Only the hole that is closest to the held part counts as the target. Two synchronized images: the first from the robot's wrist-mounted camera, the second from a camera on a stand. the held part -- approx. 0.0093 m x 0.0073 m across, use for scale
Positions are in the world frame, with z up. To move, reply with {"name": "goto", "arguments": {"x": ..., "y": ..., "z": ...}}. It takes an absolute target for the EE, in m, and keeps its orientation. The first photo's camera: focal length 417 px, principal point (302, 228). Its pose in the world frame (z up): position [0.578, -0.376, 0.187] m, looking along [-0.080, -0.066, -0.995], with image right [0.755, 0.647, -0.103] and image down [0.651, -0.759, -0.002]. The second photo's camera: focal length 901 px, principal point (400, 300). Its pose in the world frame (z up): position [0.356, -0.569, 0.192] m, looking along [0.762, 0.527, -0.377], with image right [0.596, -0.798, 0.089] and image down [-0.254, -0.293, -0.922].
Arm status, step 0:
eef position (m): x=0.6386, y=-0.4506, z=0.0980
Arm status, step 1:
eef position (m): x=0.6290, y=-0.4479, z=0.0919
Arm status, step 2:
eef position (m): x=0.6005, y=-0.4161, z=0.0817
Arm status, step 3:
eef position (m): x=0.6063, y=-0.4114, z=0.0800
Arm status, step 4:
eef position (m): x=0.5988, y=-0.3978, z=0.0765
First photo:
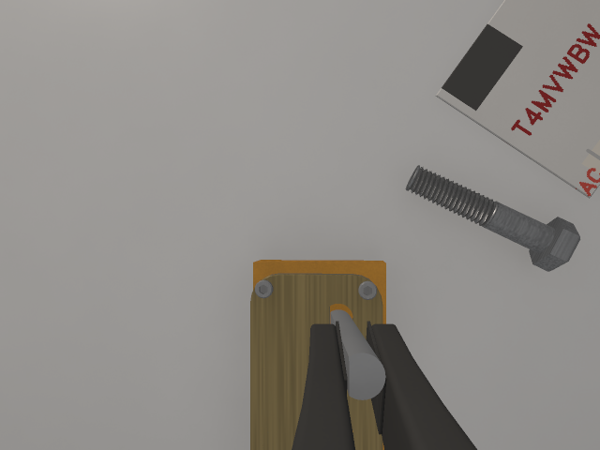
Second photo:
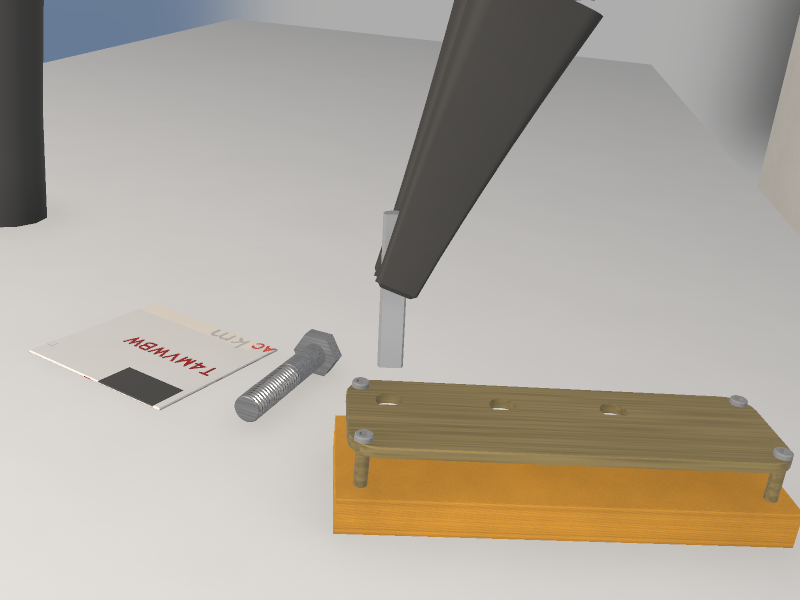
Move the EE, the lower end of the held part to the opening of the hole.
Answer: {"name": "goto", "arguments": {"x": 0.5993, "y": -0.3988, "z": 0.0622}}
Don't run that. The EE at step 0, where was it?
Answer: x=0.6386, y=-0.4506, z=0.0980
